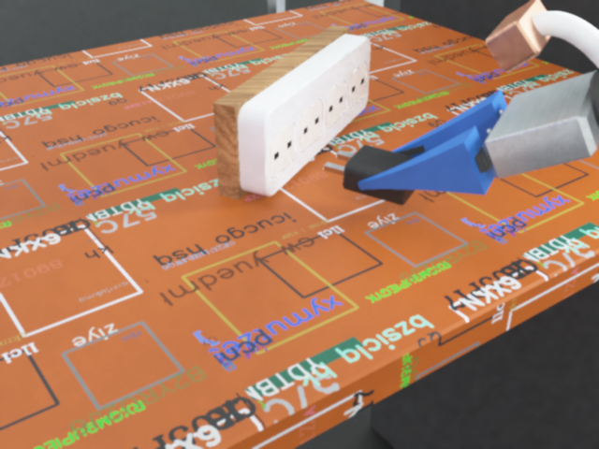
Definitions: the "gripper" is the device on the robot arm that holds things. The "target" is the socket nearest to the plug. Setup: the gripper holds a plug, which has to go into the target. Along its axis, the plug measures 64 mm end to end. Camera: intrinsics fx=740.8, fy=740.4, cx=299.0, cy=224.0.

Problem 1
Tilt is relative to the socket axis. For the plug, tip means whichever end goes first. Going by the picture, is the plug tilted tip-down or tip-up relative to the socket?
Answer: tip-up
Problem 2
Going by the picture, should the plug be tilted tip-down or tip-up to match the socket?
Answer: tip-down
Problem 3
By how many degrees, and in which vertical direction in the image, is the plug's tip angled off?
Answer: 3° up
